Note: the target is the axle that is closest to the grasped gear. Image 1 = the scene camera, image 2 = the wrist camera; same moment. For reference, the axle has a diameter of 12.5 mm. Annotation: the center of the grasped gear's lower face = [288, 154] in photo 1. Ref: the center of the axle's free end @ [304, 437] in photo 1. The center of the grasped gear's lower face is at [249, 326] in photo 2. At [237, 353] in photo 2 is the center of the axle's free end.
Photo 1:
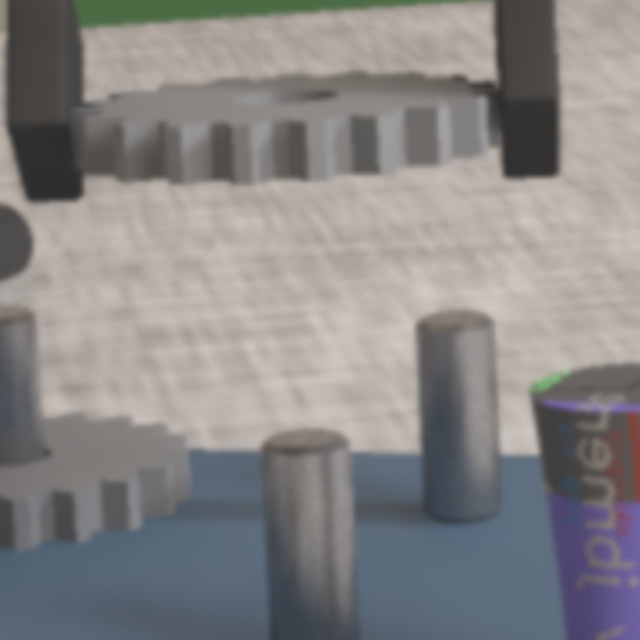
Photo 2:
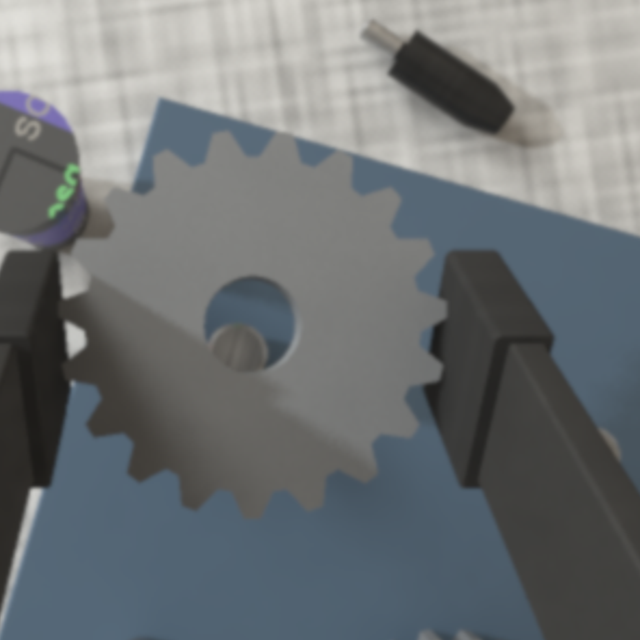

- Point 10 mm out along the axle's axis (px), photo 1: [300, 366]
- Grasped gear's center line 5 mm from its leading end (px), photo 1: [286, 118]
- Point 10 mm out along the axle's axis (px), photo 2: [239, 351]
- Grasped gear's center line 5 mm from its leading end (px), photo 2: [251, 325]
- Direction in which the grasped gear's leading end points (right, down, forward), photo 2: [0.00, -0.01, 1.00]
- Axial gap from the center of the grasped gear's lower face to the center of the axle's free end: 40 mm
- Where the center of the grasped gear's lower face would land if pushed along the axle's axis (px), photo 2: [237, 339]
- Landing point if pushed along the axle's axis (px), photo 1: [304, 442]
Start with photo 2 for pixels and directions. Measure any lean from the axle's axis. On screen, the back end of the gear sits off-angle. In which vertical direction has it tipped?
Down
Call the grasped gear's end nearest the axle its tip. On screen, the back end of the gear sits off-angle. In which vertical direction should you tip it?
Up
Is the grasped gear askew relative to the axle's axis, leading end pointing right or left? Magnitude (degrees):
0°
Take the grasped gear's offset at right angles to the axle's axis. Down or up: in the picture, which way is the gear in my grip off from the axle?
up
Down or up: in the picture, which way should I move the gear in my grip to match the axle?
down
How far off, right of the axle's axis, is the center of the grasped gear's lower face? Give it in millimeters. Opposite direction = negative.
0
